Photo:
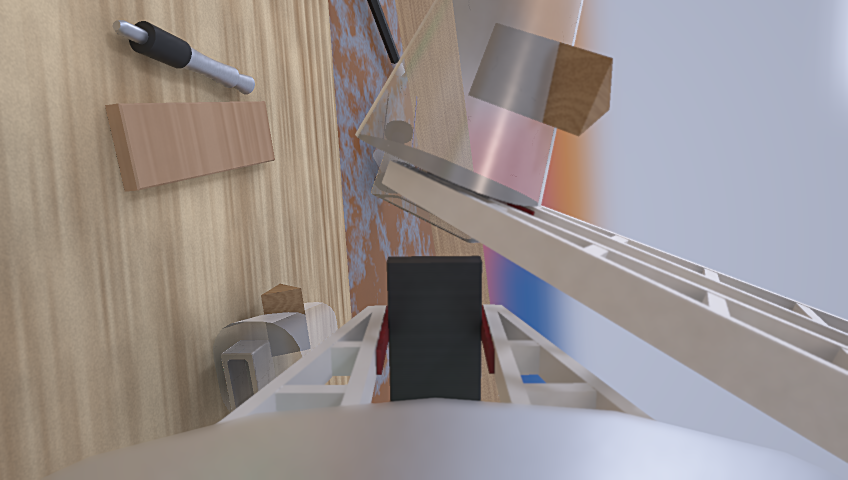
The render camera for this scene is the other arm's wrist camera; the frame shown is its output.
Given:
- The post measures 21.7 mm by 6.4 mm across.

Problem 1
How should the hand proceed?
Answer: Swing the grasped attachment's rear end 21 degrees to the left, pivoting on its leading end. Turn it 30 degrees anticlockwise, as seen from its rear end. Shift the grasped attachment 0.8 mm to the right and 1.7 mm toward the viewer. Then guide it straight on.
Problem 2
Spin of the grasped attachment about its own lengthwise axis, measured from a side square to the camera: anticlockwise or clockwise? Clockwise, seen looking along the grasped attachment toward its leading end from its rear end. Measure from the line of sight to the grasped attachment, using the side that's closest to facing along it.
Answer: Clockwise
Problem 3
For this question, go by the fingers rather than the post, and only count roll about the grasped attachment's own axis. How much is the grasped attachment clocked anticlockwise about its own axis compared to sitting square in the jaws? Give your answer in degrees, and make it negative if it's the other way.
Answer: -4
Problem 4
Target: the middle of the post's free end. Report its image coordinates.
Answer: (434, 259)
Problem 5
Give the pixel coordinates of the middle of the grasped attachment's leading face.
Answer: (430, 217)
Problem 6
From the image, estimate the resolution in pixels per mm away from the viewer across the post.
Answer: 1.0
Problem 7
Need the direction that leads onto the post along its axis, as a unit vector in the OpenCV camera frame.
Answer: [0.01, 0.98, 0.21]
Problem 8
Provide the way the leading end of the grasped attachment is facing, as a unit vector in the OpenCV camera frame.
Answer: [-0.35, 0.91, 0.23]
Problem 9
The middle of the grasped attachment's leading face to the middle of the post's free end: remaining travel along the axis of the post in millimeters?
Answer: 9.5 mm
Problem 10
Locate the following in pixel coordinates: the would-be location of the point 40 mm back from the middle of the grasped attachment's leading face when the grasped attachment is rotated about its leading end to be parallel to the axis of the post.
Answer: (428, 34)
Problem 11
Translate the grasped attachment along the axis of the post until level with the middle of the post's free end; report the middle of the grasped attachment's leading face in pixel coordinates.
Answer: (430, 257)
